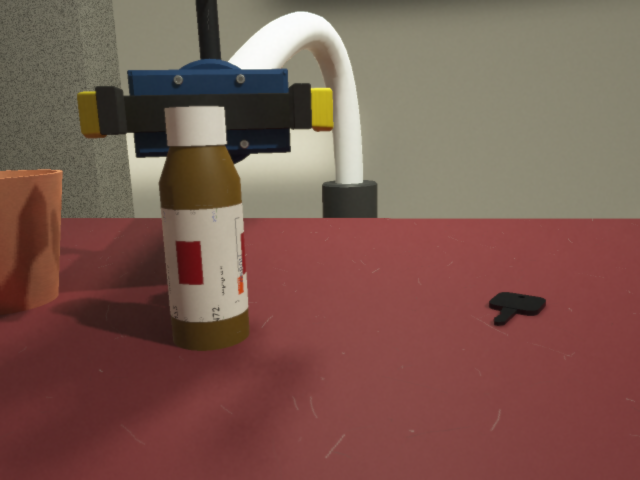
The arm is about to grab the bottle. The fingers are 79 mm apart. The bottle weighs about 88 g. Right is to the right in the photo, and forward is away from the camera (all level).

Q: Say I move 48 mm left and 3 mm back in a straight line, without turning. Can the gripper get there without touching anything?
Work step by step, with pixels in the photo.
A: Path of the gripper's tip: (207, 108) to (102, 111)
Height above the table: 116 mm to 116 mm
After 33 mm, a finger hits the bottle at (225, 128).
Answer: No.
